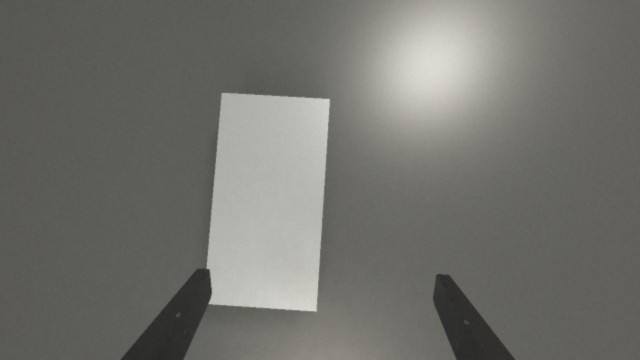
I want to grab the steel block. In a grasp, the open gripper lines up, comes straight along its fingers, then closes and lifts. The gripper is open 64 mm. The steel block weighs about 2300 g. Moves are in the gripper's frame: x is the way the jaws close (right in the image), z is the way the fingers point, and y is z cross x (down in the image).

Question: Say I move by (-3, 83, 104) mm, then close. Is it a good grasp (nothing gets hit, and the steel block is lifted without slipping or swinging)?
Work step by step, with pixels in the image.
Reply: Open fingertips: (265, 293) and (368, 296)
Their height above the table: 9 mm
Way in: a finger hits the steel block at (261, 298).
Answer: No

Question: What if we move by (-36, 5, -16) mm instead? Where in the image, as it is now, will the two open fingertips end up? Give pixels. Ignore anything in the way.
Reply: (52, 332) and (304, 338)

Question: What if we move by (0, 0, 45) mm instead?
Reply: (243, 213) and (404, 216)

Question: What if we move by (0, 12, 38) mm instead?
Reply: (241, 248) and (404, 252)

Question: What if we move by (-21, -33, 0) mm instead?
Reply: (118, 170) and (367, 176)
